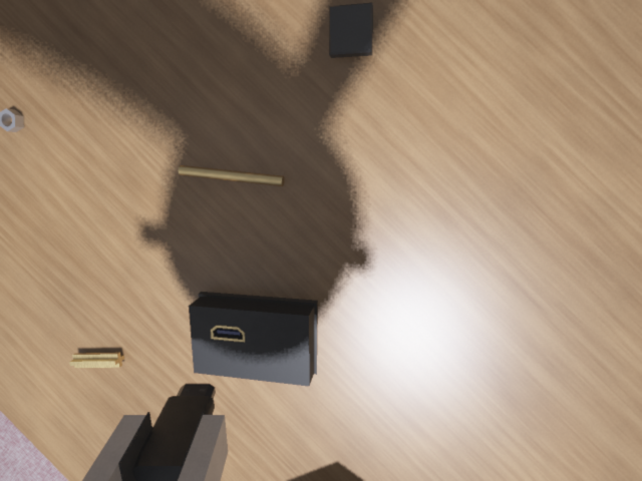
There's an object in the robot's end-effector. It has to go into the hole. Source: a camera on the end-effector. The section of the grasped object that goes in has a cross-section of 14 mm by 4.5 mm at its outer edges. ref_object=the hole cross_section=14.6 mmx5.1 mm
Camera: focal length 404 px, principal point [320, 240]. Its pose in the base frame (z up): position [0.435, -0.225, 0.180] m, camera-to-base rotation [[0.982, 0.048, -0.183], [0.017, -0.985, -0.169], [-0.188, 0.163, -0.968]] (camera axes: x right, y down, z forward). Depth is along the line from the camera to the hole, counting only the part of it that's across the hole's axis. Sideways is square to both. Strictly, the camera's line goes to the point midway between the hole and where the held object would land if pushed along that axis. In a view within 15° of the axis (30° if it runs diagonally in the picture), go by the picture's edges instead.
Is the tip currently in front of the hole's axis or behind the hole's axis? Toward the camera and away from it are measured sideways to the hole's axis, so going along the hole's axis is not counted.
behind

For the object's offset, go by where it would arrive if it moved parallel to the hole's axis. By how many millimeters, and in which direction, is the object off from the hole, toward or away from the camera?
10.1 mm away from the camera

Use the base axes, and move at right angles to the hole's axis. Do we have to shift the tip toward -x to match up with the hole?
no

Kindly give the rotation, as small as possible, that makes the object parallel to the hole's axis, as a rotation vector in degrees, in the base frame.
[-4, -11, -1]

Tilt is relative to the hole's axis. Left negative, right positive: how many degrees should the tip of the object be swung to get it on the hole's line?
11.3°

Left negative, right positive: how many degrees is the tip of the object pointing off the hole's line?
-11.3°

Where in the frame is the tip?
[198, 387]

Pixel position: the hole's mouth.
[227, 333]

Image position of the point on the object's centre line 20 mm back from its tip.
[182, 424]

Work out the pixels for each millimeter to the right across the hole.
2.2

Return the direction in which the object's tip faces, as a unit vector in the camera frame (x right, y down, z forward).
[0.00, -0.31, 0.95]

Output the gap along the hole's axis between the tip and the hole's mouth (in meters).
0.0262

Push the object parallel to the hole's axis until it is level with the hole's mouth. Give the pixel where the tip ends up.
[224, 355]

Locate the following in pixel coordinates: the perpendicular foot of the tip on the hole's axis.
[200, 363]

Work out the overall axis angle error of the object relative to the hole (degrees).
11.8
